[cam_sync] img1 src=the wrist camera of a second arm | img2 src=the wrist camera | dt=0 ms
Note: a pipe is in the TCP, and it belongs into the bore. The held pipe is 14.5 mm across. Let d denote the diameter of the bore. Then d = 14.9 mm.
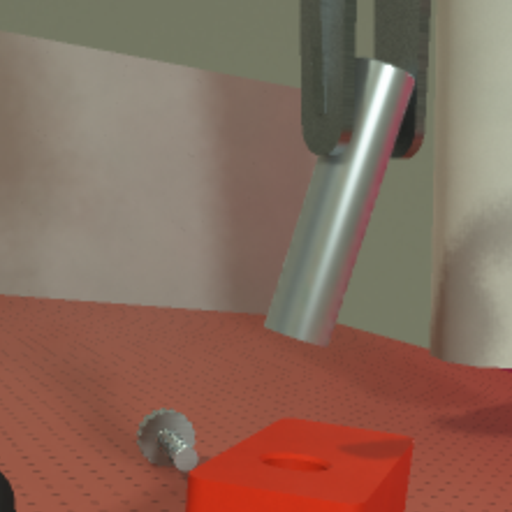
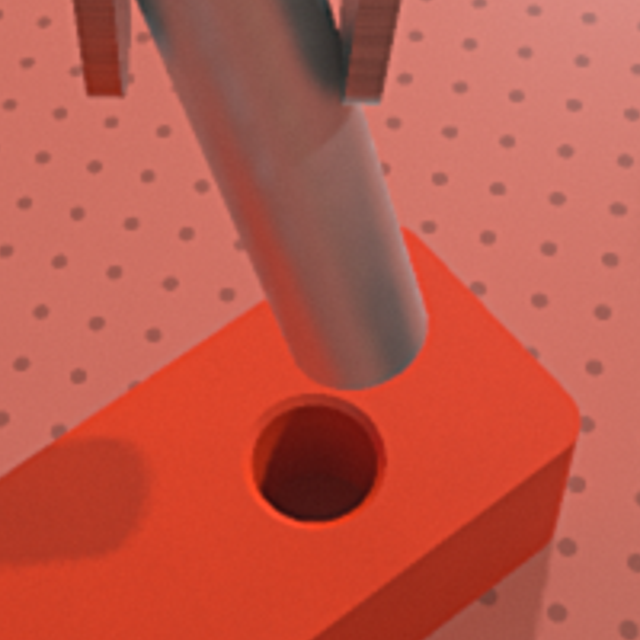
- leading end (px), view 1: (295, 336)
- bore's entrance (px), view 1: (295, 461)
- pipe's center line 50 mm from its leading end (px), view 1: (369, 109)
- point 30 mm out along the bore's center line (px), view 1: (310, 329)
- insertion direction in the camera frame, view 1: [-0.12, 0.98, 0.18]
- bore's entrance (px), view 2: (313, 459)
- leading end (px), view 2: (356, 329)
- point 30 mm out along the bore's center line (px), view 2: (301, 340)
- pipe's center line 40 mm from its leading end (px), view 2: (259, 69)
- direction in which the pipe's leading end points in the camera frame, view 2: [0.29, 0.63, 0.72]
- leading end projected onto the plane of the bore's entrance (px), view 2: (361, 443)
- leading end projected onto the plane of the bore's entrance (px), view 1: (281, 465)
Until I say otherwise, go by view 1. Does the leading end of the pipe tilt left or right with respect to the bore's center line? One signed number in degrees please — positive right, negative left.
-12
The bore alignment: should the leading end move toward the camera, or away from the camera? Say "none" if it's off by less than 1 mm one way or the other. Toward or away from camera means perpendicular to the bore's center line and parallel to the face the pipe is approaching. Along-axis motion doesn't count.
away
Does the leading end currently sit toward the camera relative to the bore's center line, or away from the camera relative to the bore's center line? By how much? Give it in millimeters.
toward, 5.1 mm
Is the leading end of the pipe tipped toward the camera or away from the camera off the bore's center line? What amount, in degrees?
toward, 3 degrees
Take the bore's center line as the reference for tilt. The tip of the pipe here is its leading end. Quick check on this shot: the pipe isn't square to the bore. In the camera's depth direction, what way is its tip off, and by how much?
Toward the camera, 3°
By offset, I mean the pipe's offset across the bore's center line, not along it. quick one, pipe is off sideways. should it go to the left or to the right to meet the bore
to the right
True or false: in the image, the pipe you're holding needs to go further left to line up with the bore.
False
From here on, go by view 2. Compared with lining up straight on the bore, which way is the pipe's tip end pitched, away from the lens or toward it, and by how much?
Toward the lens, 6°
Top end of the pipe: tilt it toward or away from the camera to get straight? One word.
toward
